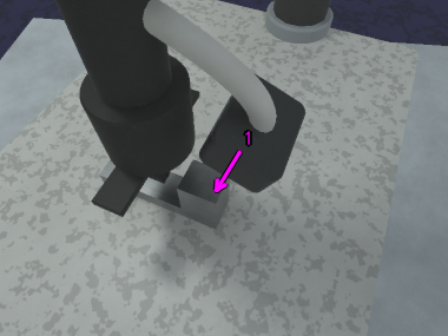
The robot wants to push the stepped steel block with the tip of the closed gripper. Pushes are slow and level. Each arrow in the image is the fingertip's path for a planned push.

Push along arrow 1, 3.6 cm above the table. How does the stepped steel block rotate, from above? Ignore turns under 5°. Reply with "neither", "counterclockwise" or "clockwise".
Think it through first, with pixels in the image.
The push goes from [239, 152] to [216, 190].
In the image, it goes mostly down.
The center of mass is at [178, 189]. Projected to the push's height, it's at [176, 179].
The push's line passes right of the center of mass.
Pushing down, right of the center of mass, turns it clockwise.
Answer: clockwise
